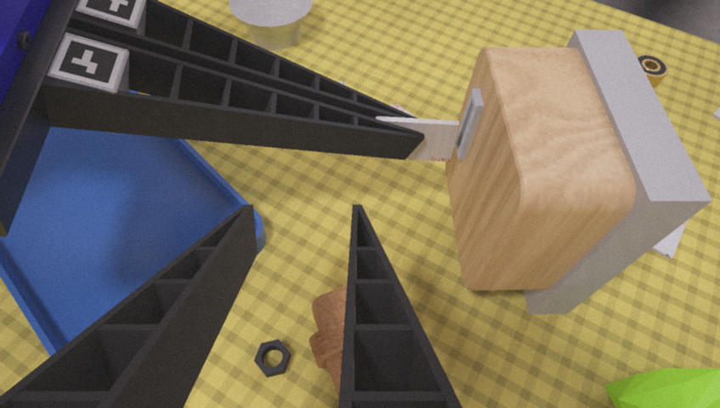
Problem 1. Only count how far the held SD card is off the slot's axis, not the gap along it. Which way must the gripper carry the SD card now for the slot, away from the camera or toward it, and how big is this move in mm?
Toward the camera, 2.9 mm.
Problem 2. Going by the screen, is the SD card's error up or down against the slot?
The error is down on the screen.
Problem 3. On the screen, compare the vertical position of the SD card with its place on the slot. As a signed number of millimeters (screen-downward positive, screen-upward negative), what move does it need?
-6.6 mm
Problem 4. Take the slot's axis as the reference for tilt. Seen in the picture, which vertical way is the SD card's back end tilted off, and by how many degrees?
Up, 3°
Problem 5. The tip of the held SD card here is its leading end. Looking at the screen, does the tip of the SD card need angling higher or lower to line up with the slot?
Higher
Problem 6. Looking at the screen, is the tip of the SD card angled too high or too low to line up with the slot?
Too low
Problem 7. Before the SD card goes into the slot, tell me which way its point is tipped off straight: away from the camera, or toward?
Toward
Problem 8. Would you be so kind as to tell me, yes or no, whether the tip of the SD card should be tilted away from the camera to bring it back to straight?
Yes
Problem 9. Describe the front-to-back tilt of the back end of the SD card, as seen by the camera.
Leaning away from the camera
